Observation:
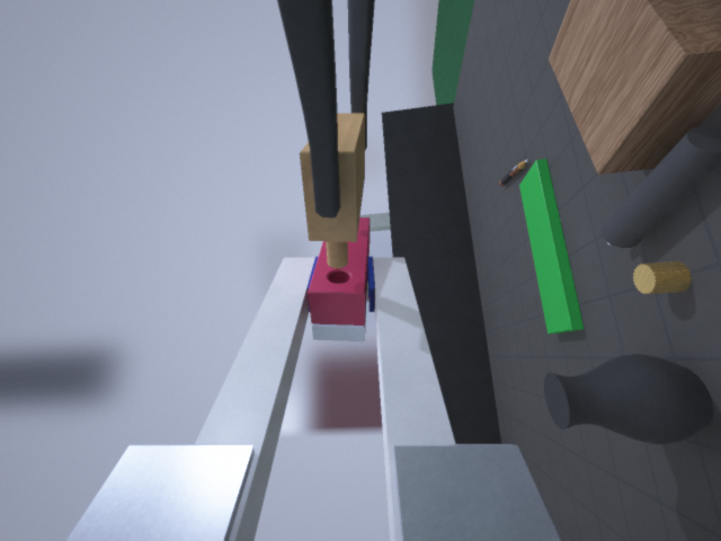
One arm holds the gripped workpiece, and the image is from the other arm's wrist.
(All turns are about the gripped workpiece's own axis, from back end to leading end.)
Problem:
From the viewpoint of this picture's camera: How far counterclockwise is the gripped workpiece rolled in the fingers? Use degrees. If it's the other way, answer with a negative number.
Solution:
+4
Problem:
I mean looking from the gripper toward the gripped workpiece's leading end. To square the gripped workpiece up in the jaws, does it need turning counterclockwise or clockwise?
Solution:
Clockwise
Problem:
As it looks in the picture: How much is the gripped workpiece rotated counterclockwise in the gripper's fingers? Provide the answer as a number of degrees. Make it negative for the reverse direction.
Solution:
+4
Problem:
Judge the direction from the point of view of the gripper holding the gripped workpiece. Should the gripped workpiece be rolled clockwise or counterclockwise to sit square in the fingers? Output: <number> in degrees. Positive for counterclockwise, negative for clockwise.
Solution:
-4
